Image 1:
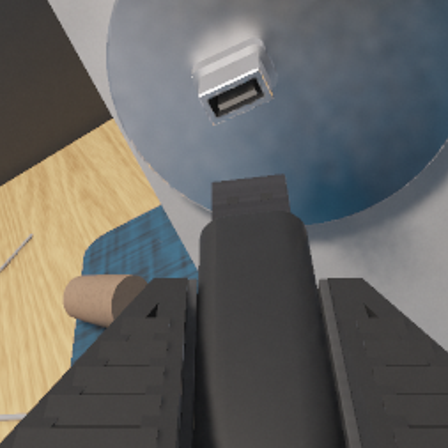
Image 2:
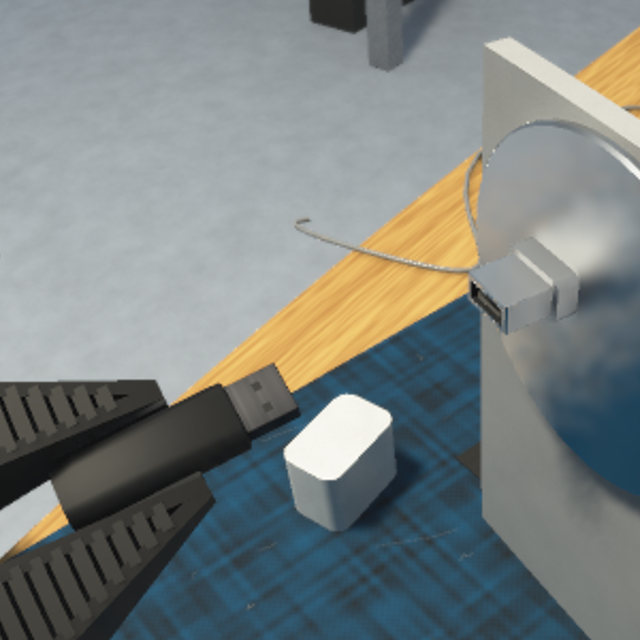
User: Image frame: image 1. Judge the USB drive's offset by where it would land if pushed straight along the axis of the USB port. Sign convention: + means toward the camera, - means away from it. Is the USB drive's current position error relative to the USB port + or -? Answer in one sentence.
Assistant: The error is +.

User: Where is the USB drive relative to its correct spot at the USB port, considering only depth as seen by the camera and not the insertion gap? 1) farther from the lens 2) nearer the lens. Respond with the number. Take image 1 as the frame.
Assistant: 2

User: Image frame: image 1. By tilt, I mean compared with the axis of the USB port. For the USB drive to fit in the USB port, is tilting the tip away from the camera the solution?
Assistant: Yes

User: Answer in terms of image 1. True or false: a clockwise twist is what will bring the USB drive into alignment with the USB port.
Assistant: False

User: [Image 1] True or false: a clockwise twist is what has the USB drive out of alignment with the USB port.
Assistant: True

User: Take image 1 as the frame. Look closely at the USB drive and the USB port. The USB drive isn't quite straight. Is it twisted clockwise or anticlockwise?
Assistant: clockwise

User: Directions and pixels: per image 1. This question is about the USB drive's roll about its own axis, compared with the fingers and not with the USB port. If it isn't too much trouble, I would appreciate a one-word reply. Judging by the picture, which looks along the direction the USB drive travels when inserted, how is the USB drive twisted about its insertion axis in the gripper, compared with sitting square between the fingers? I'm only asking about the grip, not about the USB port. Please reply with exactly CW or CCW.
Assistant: CCW

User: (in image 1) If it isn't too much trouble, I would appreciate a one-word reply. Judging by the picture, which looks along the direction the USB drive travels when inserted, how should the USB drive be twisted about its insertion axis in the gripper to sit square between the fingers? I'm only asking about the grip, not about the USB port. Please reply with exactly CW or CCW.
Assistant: CW

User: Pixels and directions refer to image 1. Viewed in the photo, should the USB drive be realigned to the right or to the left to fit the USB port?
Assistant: Left
